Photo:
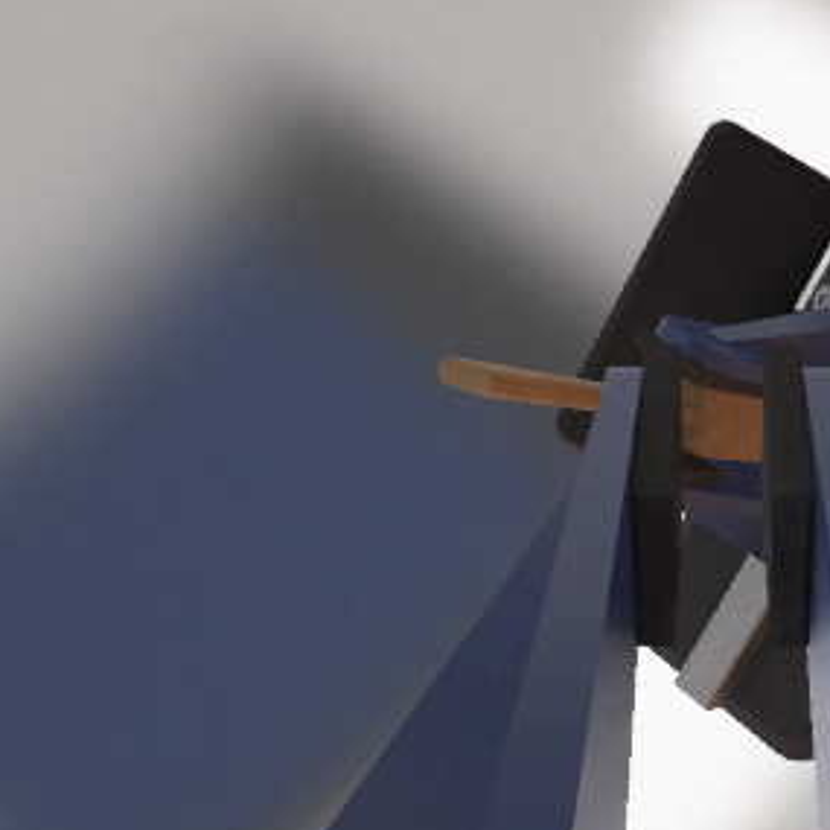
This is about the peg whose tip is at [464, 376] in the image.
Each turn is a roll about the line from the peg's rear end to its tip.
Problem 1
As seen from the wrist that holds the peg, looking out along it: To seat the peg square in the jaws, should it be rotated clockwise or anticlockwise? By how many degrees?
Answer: Anticlockwise, 15 degrees

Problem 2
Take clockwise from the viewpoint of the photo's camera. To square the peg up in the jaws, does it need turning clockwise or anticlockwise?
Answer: Clockwise

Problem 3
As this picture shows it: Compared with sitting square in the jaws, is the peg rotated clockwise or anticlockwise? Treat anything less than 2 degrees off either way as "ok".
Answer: Anticlockwise

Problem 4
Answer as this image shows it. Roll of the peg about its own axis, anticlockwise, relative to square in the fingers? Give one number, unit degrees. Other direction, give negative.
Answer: 15
